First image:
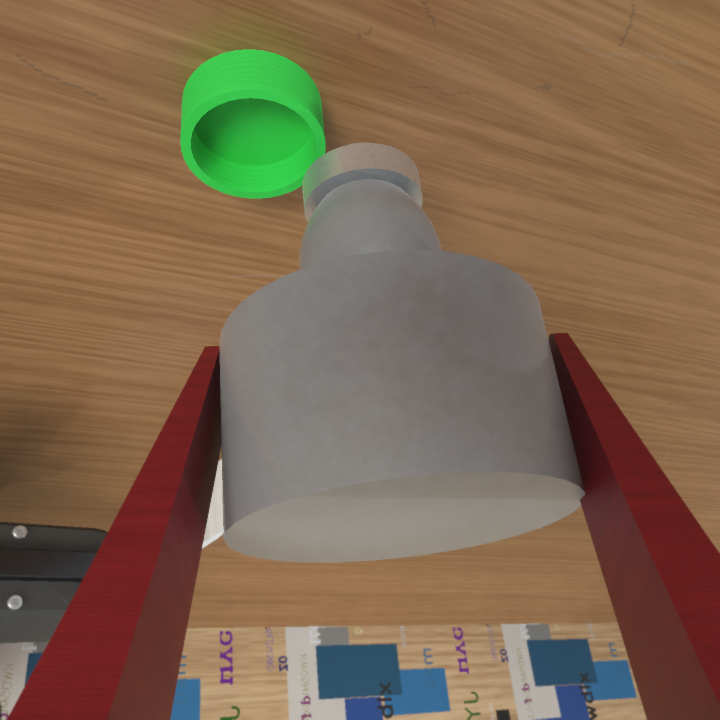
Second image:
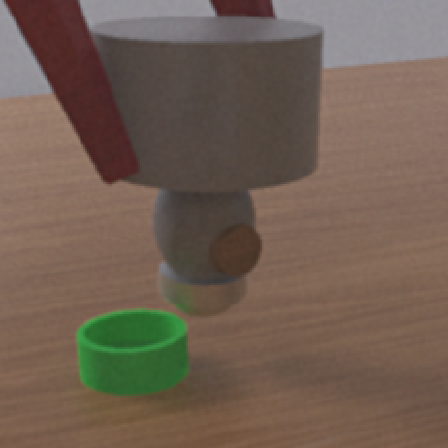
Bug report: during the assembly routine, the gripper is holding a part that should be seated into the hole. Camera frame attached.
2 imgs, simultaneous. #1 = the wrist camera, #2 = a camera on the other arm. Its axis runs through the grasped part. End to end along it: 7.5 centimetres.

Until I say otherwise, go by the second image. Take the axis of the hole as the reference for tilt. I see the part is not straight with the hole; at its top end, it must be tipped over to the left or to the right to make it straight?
It must be tipped to the left.
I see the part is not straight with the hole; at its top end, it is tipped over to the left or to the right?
It is tipped to the right.
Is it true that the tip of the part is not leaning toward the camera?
Yes
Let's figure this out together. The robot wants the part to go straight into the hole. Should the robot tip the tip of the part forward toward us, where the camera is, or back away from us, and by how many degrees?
Forward toward us, 3 degrees.
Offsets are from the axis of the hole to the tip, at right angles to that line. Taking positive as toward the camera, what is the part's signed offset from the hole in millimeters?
-9.7 mm
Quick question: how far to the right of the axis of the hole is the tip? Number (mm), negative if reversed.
19.1
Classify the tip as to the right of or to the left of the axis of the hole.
Right
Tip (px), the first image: (358, 165)
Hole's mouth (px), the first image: (254, 148)
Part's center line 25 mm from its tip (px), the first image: (371, 267)
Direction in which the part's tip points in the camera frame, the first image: [-0.10, -0.90, 0.43]
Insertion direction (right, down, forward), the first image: [-0.10, -0.86, 0.50]
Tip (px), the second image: (202, 306)
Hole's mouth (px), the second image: (131, 329)
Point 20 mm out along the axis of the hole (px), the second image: (126, 255)
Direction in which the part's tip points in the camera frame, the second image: [0.00, 0.97, 0.25]
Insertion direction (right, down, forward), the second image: [0.06, 0.98, 0.19]
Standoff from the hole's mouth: 1.5 mm
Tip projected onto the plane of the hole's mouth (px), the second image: (203, 311)
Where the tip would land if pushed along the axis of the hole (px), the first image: (357, 160)
